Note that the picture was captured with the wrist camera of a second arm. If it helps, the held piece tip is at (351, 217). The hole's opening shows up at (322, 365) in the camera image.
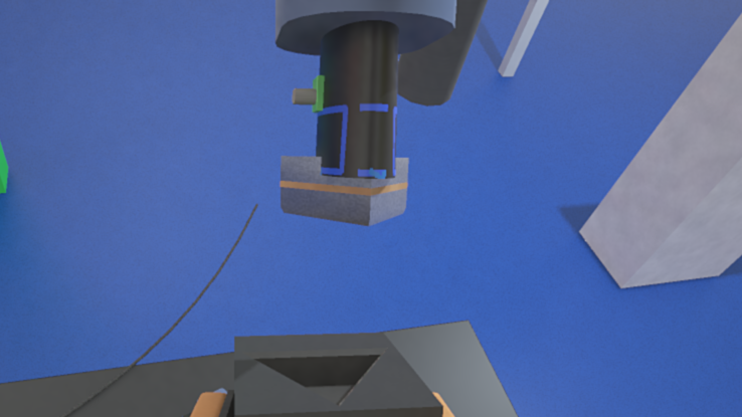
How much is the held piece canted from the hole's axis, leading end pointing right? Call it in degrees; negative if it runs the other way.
0
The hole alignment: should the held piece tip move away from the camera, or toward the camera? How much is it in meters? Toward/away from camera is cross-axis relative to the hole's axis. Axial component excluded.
toward, 0.0005 m
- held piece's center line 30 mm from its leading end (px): (357, 35)
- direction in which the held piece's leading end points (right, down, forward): [-0.02, 0.98, 0.20]
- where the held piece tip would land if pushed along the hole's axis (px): (347, 365)
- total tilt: 1°
